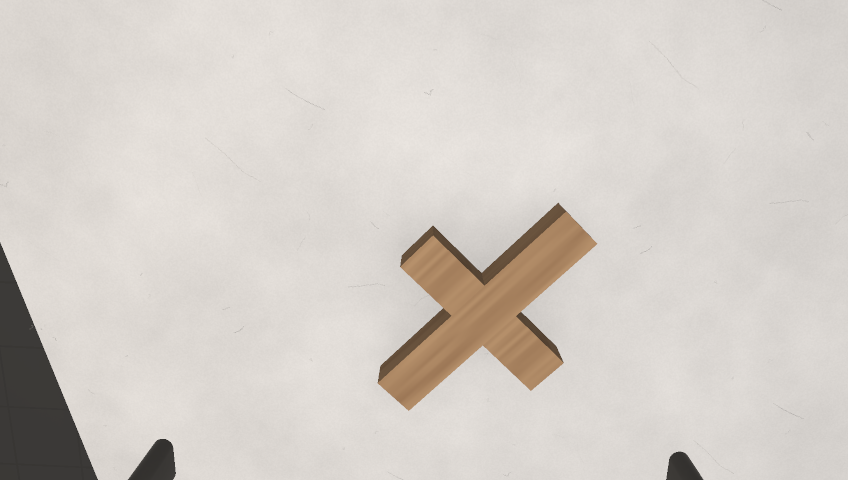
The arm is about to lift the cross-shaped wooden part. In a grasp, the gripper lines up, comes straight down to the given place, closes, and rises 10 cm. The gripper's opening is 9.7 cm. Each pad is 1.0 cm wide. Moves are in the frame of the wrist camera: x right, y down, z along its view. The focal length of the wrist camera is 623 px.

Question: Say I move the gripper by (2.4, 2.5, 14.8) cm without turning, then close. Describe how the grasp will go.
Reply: A finger catches its edge, and pushes it aside.
